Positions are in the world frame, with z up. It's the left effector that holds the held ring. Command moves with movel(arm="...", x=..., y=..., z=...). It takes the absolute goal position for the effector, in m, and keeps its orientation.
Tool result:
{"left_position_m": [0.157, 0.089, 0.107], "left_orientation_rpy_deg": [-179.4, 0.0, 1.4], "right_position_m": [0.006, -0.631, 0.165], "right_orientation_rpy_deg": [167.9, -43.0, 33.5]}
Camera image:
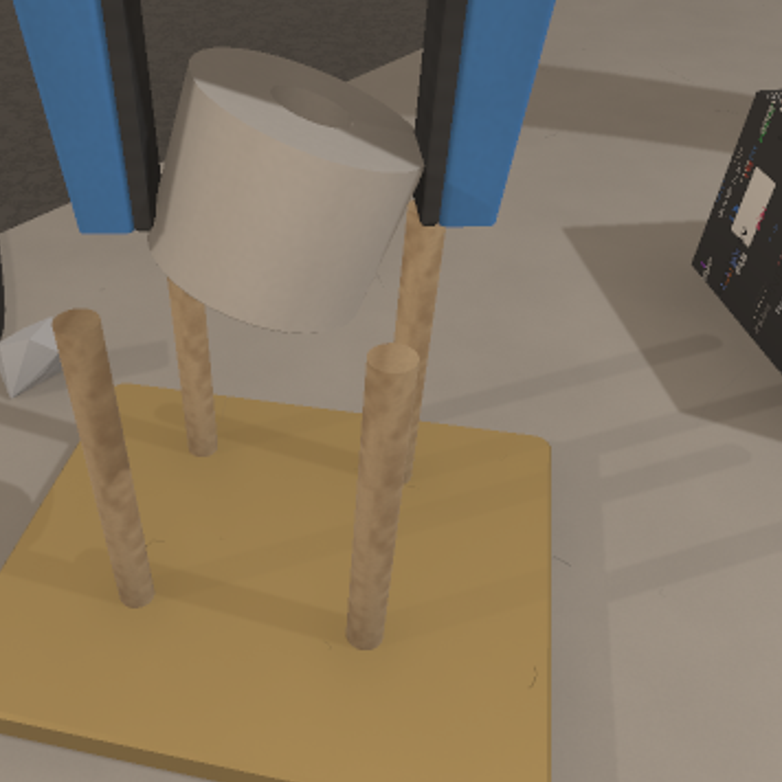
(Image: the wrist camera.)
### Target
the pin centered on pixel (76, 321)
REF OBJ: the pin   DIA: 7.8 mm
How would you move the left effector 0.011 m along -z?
movel(arm="left", x=0.157, y=0.089, z=0.096)
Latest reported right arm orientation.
[167.9, -43.0, 33.5]
